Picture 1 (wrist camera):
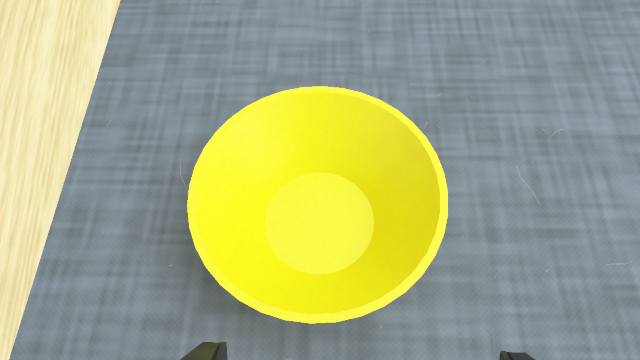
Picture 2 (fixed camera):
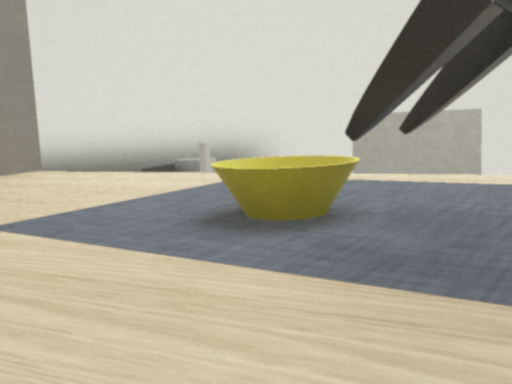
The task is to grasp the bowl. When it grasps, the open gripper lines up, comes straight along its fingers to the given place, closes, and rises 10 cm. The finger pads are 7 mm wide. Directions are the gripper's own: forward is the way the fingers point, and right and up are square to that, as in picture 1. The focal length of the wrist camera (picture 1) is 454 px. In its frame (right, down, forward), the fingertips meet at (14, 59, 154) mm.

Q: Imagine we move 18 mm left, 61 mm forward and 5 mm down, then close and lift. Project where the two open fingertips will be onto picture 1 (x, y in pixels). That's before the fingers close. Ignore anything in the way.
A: (220, 272) and (415, 277)

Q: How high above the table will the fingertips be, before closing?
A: 14 mm

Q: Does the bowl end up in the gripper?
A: No

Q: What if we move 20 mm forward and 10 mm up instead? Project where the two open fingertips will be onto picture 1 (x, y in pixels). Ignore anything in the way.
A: (238, 291) and (484, 299)
